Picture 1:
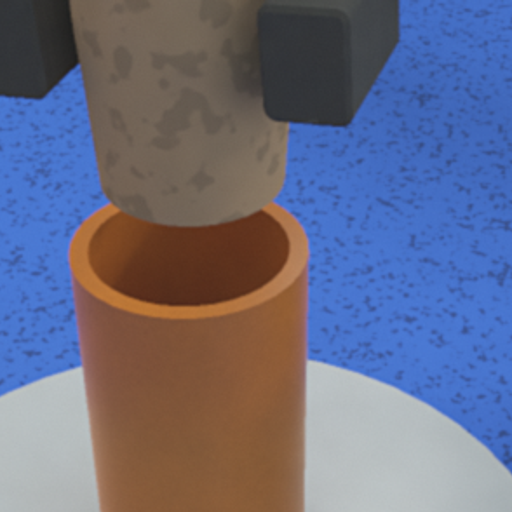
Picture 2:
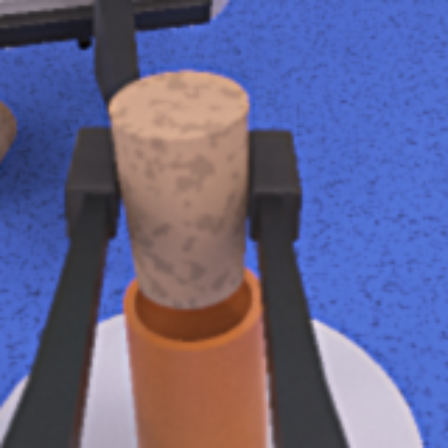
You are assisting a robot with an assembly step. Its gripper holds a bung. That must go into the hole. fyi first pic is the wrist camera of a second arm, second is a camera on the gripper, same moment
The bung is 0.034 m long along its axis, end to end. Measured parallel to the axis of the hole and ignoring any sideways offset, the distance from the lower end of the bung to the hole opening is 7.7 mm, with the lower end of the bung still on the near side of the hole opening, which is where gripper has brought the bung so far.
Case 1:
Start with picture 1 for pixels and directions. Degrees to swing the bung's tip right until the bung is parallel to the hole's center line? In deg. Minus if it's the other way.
0
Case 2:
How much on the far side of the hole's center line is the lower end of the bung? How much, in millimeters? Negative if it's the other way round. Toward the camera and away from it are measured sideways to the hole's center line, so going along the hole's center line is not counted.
1.6
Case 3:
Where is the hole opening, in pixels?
(189, 247)
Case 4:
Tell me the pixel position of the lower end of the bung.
(192, 175)
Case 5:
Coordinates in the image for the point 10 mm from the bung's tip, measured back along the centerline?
(188, 87)
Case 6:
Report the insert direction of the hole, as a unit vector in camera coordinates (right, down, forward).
[-0.01, 0.76, 0.65]
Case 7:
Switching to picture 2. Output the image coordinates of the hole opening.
(193, 298)
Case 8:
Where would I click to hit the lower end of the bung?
(190, 270)
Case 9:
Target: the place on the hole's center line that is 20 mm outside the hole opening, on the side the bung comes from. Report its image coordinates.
(187, 207)
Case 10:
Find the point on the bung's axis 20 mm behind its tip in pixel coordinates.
(184, 175)
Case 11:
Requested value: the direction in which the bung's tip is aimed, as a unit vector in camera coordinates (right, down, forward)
[0.04, 0.92, 0.39]
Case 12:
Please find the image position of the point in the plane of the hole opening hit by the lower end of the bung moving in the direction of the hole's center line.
(192, 305)
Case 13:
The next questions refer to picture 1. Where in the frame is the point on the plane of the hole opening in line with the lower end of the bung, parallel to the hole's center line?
(195, 238)
